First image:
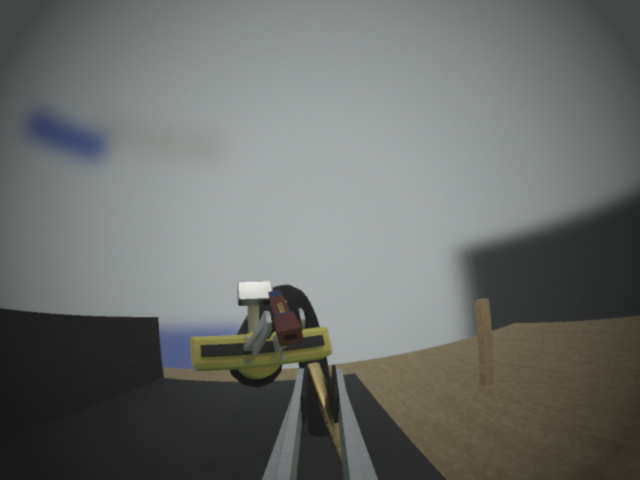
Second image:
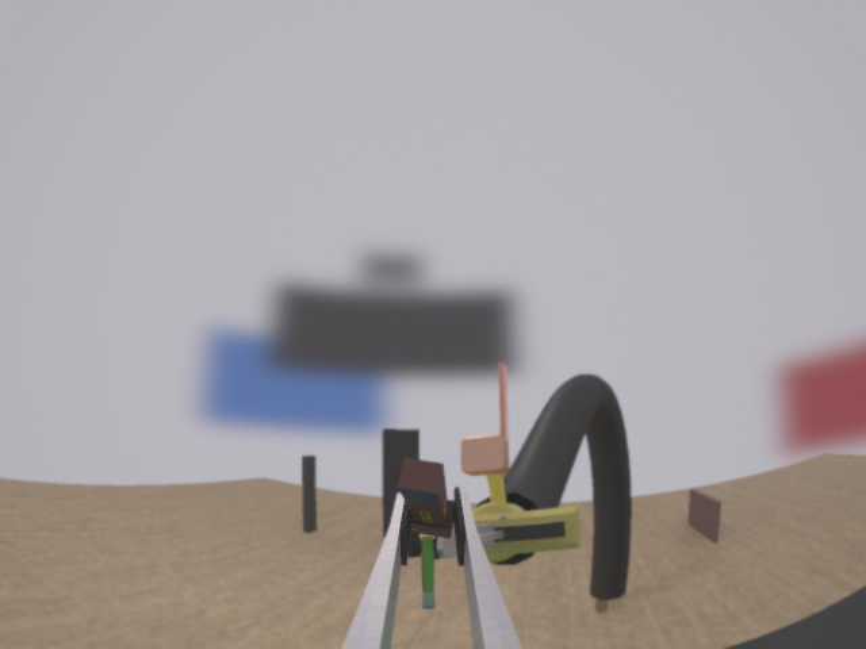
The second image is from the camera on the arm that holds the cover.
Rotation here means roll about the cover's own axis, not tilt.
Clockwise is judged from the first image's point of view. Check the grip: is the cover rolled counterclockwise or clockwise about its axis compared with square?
counterclockwise

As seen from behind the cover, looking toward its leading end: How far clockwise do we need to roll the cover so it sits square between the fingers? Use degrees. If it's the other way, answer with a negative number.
-11

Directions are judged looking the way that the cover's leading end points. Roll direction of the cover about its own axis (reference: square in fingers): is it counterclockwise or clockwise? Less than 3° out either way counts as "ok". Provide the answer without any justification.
clockwise
